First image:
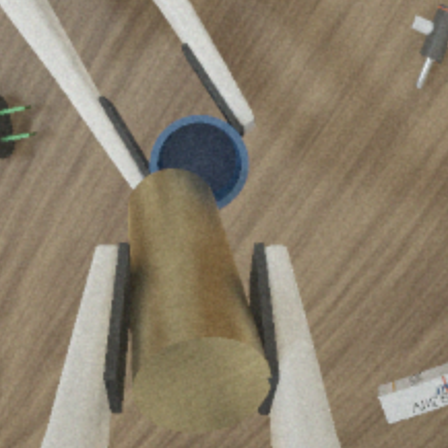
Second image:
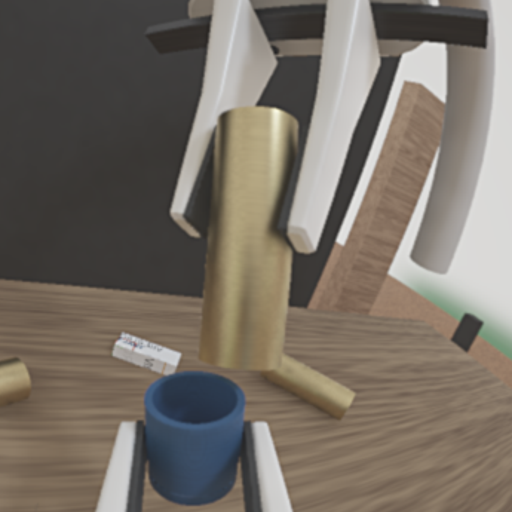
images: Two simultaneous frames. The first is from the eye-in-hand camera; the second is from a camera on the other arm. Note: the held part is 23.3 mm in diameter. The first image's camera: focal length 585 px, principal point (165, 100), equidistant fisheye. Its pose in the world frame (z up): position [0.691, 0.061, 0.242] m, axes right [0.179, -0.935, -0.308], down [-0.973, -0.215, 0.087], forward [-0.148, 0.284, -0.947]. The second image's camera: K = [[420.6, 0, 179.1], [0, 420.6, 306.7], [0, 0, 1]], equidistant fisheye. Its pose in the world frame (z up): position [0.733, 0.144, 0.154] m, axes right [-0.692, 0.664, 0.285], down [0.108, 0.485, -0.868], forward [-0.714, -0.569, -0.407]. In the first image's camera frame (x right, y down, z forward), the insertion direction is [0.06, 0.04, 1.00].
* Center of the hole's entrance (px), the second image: (195, 397)
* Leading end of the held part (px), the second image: (239, 361)
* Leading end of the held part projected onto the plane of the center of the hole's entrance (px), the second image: (237, 386)
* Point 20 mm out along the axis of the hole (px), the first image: (199, 170)
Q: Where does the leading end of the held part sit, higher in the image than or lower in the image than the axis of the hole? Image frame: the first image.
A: Lower
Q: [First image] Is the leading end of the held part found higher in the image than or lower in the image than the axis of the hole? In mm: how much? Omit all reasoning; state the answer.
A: Lower, 11.3 mm
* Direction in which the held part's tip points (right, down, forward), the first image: [-0.07, -0.28, 0.96]
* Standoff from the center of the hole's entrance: 8.3 mm
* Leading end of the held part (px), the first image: (171, 208)
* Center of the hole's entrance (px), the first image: (199, 164)
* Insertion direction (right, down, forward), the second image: [0.00, 0.92, 0.39]
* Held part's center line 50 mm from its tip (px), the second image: (254, 181)
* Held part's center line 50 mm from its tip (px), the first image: (191, 324)
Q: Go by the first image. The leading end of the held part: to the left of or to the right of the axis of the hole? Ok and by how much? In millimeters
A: Left, 7.3 mm
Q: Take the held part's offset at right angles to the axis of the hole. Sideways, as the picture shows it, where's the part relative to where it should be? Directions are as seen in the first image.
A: Too far left
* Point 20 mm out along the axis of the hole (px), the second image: (196, 332)
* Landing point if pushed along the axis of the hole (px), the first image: (173, 204)
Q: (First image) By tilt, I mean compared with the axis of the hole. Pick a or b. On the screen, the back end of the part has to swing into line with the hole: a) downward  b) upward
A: b
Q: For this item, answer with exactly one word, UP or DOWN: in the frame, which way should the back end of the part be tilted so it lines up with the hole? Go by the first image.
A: UP
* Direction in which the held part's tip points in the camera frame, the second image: [-0.08, 0.99, 0.06]
